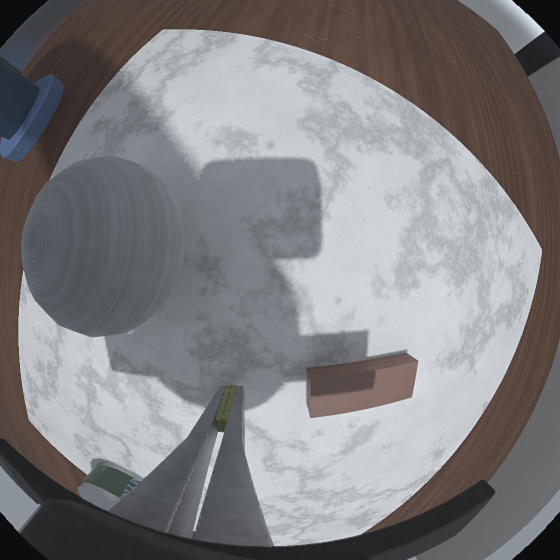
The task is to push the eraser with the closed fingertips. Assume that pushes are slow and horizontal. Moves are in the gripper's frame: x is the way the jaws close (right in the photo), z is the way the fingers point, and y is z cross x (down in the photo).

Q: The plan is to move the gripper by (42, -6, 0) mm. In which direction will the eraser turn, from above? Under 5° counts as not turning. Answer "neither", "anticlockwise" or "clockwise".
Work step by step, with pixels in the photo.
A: The push goes from (232, 391) to (321, 377).
In the photo, it goes mostly right.
The center of mass is at (363, 385).
The push's line passes above the center of mass.
Pushing right, above the center of mass, turns it clockwise.
Answer: clockwise

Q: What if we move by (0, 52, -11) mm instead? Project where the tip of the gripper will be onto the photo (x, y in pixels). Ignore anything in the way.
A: (241, 474)
